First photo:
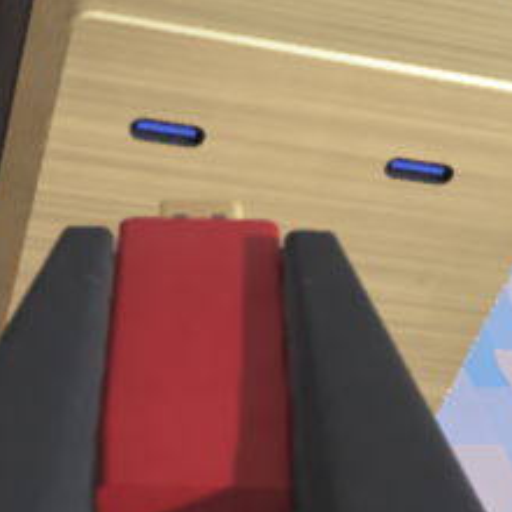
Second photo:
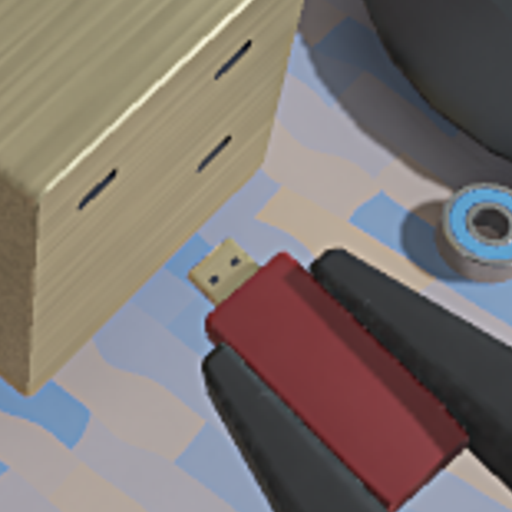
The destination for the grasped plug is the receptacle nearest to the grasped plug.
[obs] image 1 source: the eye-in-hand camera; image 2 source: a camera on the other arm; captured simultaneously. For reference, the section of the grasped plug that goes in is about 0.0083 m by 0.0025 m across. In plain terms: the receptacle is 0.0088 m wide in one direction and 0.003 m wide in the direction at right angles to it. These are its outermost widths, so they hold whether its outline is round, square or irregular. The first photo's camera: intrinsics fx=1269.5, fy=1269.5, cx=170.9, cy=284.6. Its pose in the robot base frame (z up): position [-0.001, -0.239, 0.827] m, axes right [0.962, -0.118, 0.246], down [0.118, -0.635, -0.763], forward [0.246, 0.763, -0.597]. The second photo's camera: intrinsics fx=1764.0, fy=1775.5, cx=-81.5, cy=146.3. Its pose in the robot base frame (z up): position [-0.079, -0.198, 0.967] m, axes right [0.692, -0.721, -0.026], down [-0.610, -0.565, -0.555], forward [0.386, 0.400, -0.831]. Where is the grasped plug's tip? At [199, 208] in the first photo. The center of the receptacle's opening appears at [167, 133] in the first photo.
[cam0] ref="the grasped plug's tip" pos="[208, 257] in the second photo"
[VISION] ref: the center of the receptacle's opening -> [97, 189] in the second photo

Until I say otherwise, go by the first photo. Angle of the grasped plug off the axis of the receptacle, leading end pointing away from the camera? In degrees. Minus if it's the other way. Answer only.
3
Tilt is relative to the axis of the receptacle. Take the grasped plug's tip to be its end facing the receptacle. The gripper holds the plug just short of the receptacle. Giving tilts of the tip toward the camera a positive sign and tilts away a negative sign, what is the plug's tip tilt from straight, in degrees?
-3°
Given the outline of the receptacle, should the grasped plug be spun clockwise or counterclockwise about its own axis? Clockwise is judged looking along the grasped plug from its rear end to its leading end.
Clockwise
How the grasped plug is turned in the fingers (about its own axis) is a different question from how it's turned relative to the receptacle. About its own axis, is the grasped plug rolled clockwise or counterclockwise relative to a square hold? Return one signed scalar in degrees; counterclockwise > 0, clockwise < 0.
0
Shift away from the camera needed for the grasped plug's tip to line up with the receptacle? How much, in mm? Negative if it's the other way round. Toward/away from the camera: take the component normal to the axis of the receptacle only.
3.4
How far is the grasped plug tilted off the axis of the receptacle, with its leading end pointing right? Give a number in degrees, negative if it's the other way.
8
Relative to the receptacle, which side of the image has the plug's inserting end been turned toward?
Right
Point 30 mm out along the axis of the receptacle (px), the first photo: [204, 306]
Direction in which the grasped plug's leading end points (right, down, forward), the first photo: [0.03, -0.62, 0.78]
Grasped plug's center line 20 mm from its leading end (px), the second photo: [312, 362]
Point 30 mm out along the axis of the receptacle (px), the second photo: [266, 317]
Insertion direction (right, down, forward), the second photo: [-0.72, -0.57, 0.40]
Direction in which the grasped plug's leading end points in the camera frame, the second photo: [-0.61, -0.66, 0.44]
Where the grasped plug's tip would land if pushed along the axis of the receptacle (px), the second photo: [99, 174]
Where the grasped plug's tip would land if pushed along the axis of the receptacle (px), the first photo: [175, 104]
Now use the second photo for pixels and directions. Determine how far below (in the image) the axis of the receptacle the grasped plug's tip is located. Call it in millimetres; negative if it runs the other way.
-1.7
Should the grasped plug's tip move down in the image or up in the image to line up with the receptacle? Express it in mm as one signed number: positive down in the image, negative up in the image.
1.7
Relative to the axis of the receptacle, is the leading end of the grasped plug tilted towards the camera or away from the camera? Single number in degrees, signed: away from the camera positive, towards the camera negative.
3
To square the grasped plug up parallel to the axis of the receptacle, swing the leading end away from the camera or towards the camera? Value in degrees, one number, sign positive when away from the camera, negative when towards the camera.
-3
